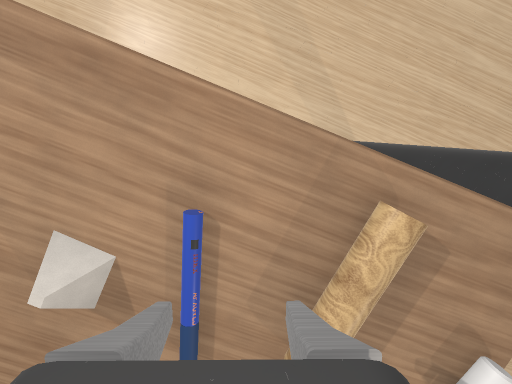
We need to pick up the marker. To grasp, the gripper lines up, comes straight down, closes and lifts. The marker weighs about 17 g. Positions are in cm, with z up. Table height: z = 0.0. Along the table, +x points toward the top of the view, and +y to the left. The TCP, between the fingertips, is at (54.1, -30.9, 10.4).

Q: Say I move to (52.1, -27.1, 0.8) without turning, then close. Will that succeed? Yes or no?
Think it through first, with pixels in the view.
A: Open fingertips: (161, 261) and (227, 261)
Their height above the table: 0.8 cm
Way in: clear.
The fingers overlap it by 0.8 cm from their tips.
Width at the pads: 1.6 cm
Once gripped, the pads press on it about 5° from head-on.
Weight: about 17 g
Center of mass: (190, 290), 2.7 cm horizontally from the middle of where it's gripped
The pads can hold that.
Answer: Yes
